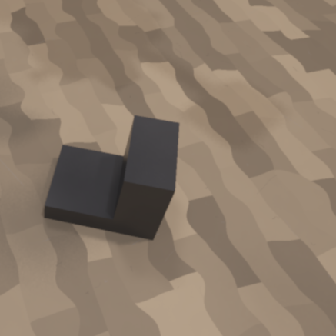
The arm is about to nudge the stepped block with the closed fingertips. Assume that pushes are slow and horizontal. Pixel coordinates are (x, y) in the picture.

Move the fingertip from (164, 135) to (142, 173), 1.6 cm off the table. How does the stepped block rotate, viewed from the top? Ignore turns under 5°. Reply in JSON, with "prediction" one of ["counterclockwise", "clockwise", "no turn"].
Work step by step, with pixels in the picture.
In the picture, it goes mostly down.
The center of mass is at (125, 180). Projected to the push's height, it's at (124, 184).
The push's line passes right of the center of mass.
Pushing down, right of the center of mass, turns it clockwise.
Answer: {"prediction": "clockwise"}
